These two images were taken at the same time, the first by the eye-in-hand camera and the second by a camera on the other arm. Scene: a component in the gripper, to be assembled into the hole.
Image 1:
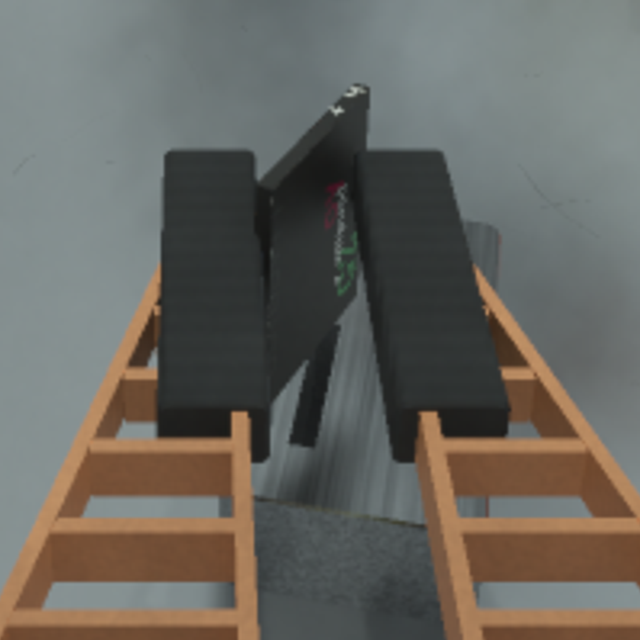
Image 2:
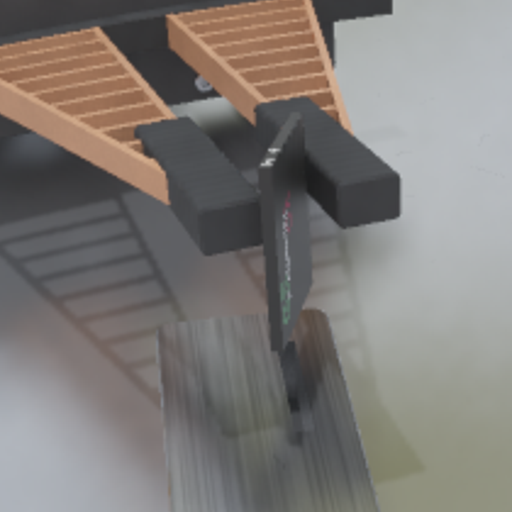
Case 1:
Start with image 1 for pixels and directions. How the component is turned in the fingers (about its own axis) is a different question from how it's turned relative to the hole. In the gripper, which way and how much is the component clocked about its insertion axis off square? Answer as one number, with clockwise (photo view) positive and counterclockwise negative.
32°
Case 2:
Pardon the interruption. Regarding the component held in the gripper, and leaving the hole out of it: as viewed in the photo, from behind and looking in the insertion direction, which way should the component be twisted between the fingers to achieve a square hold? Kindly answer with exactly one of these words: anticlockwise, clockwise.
anticlockwise
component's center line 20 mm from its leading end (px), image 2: (286,207)
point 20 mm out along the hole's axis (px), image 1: (324,250)
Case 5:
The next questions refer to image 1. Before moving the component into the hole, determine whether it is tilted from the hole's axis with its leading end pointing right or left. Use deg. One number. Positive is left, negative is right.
0
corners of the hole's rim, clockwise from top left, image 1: (316,322), (341,325), (315,448), (287,444)
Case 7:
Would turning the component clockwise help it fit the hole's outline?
No.
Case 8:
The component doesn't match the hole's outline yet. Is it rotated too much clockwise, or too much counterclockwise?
It's rotated too much clockwise.
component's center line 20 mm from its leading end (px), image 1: (312,217)
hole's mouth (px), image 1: (316,381)
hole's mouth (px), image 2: (294,384)
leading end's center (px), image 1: (305,349)
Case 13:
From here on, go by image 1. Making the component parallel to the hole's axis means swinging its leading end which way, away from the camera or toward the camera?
toward
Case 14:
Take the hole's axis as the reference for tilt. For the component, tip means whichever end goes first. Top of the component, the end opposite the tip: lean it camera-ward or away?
Away
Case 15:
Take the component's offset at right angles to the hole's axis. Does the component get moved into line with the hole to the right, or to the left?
right
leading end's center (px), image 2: (292,316)
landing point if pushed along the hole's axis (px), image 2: (294,362)
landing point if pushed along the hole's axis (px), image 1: (302,411)
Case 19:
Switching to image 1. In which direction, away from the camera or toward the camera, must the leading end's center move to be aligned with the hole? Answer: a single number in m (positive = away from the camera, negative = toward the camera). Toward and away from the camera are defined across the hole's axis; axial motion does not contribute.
0.006
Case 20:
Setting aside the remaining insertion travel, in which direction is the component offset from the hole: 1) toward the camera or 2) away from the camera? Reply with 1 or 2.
1
